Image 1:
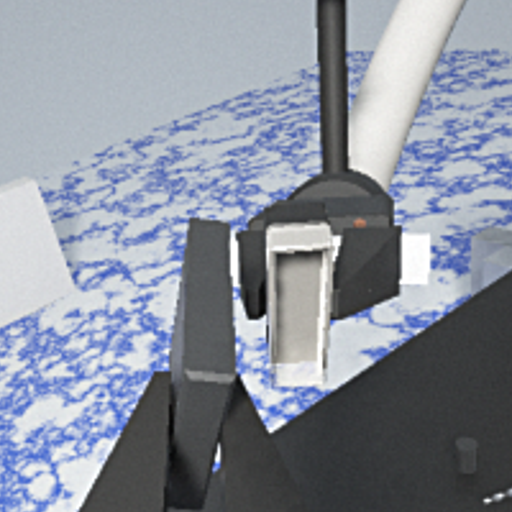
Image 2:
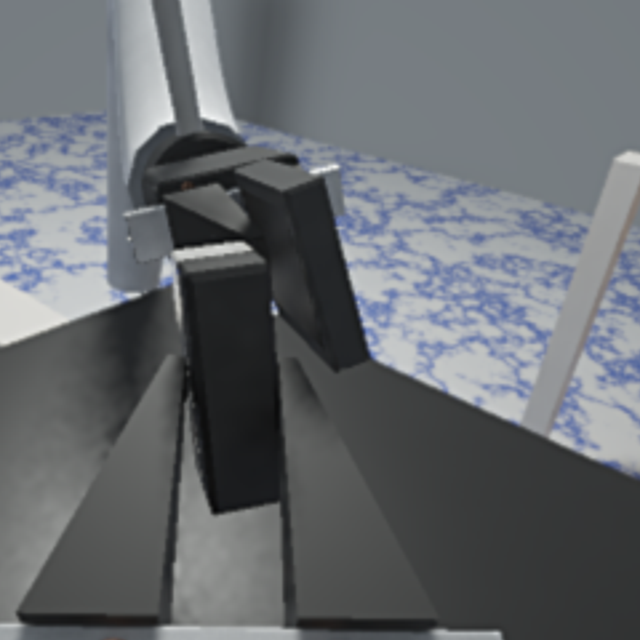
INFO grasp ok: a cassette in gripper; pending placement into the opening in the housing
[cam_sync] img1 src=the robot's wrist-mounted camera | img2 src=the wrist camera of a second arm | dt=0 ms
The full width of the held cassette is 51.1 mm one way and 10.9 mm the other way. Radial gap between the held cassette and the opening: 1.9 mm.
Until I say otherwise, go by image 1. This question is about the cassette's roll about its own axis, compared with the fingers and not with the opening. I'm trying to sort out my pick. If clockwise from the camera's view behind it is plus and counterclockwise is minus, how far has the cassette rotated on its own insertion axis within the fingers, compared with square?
7°
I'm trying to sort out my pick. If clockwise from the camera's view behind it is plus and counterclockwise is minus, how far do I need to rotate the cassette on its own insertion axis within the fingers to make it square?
-7°
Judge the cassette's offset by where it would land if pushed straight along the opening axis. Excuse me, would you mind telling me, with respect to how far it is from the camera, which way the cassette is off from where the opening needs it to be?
Too near the camera
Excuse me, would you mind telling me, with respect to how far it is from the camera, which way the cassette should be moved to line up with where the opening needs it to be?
Farther from the camera
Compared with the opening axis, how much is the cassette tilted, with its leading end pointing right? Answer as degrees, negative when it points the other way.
0
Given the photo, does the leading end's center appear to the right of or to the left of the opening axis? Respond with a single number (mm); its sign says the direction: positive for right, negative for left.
-30.2
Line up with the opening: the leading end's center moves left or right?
right
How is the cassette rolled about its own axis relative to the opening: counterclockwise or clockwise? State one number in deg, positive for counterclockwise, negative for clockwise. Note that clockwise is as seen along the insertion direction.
-13
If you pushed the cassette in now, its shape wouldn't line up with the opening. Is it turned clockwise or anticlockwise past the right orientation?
It's turned clockwise past it.
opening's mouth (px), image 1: (300, 324)
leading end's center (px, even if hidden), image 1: (196, 290)
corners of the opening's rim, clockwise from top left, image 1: (275, 254), (327, 250), (320, 382), (277, 385)
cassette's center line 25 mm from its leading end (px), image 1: (196, 349)
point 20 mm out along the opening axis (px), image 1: (307, 371)
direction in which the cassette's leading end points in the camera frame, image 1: [0.01, -0.69, 0.73]
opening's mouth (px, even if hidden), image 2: (219, 360)
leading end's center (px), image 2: (331, 280)
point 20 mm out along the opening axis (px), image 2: (205, 335)
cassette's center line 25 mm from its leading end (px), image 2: (301, 259)
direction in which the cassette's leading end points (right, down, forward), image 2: [0.21, 0.30, -0.93]
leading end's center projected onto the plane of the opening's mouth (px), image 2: (331, 280)
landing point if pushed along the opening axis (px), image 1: (196, 289)
